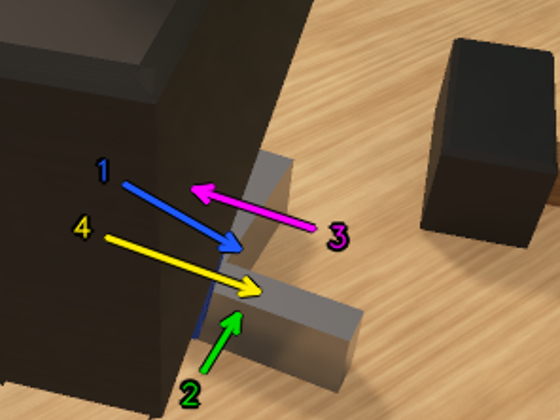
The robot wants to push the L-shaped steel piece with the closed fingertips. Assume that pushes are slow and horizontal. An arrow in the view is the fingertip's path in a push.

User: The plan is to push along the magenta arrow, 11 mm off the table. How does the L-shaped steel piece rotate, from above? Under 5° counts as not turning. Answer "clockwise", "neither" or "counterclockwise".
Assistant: counterclockwise
